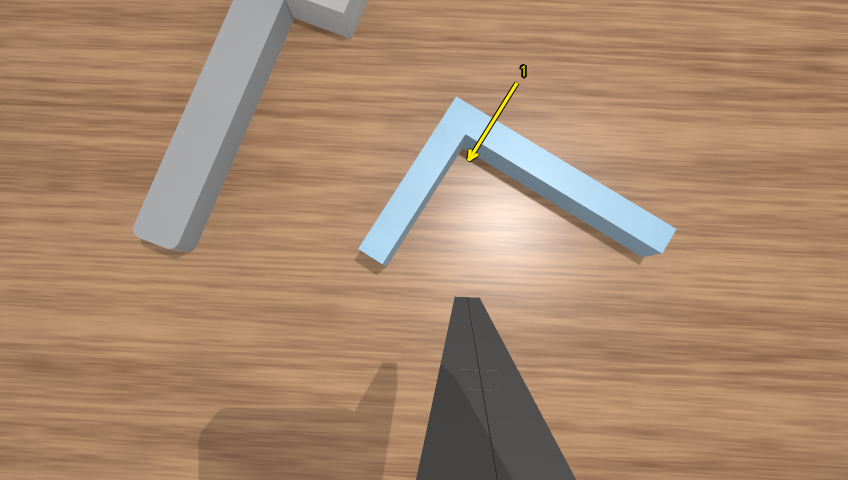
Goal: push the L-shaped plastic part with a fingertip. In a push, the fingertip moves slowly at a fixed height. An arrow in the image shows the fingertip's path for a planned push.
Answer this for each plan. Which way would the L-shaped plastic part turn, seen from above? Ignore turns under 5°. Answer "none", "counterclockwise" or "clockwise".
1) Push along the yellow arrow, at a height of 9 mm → counterclockwise
